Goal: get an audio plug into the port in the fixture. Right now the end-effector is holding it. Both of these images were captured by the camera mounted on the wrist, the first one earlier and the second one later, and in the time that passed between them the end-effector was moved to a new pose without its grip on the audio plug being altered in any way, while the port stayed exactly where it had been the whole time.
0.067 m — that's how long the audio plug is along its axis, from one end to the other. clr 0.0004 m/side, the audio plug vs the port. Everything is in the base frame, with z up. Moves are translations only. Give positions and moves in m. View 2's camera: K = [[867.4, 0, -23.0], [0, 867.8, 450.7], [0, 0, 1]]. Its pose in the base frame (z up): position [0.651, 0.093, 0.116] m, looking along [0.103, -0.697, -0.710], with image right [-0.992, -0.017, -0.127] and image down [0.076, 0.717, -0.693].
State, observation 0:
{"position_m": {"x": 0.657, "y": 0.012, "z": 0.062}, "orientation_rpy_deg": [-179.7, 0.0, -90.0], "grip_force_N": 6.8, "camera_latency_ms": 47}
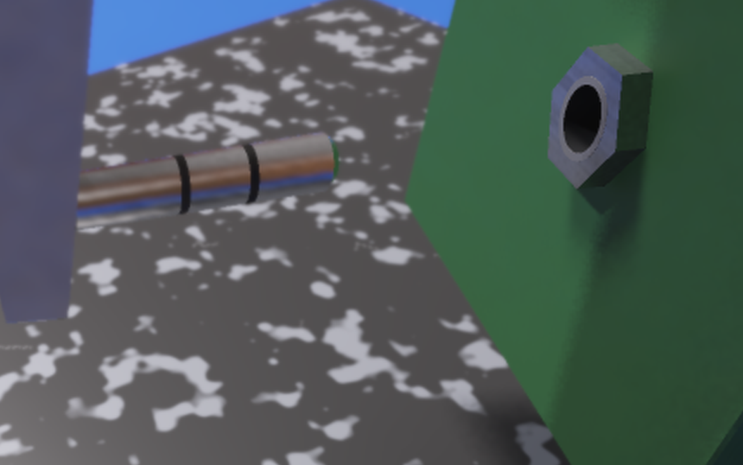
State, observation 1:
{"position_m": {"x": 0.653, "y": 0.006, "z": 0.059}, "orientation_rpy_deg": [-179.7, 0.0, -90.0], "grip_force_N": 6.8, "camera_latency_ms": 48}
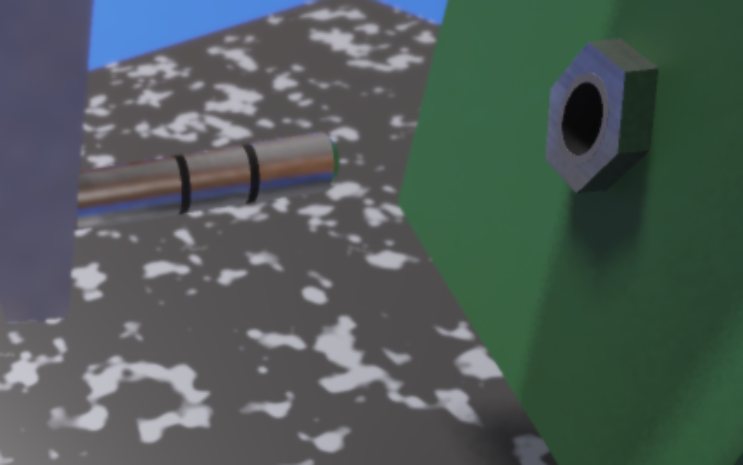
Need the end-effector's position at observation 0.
{"x": 0.657, "y": 0.012, "z": 0.062}
